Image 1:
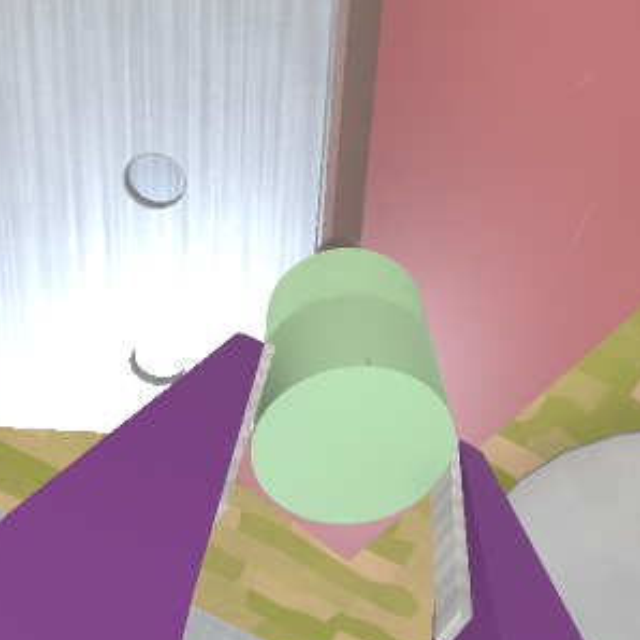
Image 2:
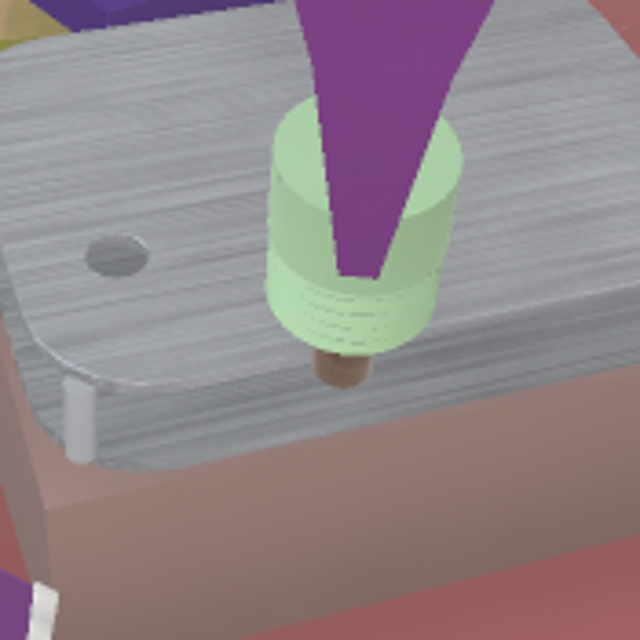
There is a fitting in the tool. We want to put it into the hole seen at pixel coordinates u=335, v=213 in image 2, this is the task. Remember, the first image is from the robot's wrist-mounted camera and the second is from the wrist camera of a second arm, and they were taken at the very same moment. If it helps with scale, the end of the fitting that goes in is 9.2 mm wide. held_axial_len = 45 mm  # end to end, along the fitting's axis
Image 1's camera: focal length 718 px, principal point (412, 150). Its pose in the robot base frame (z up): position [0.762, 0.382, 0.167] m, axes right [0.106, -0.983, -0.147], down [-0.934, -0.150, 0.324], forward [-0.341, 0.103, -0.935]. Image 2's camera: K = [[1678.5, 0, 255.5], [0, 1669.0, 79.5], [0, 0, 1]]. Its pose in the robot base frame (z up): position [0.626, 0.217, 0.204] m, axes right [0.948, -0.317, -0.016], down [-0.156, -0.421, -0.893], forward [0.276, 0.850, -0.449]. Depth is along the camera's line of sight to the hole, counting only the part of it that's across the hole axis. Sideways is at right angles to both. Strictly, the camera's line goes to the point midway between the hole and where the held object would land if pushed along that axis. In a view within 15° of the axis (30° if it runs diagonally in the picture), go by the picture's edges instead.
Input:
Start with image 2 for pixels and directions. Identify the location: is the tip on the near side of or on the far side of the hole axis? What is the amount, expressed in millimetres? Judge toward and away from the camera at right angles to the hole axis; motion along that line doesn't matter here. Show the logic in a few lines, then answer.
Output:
Image 2: tip at (341, 364), hole at (335, 213)
Image 1: tip at (341, 256), hole at (154, 181)
Let g be the gap along the axis, d the offset away from image 2's camera, and s the offset to the right in image 2
s ≈ 3.4 mm
In image 2 it looks -22.1 mm out along the axis: 0.75 g + 0.67 d - 0.01 s = -22.1
In image 1 it looks 33.4 mm across the axis (right is positive): -0.99 d - 0.14 s = 33.4
Solving: g = 1.1 mm, d = -34.2 mm
So: 34.2 mm to the near side
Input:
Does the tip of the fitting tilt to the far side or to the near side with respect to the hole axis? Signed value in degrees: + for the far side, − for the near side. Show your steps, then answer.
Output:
If it were straight, the fitting would be seen about 43° from end-on
It's seen about 38° from end-on
Its tail end leans 43 - 38 = 5° to the near side, so its tip points to the far side
So: 5
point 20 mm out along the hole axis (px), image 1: (114, 235)
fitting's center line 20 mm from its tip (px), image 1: (346, 325)
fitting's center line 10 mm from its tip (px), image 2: (346, 321)
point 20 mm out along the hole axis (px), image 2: (345, 118)
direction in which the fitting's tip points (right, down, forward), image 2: [-0.04, 0.74, 0.68]
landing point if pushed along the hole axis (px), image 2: (340, 368)
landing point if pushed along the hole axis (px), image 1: (341, 254)
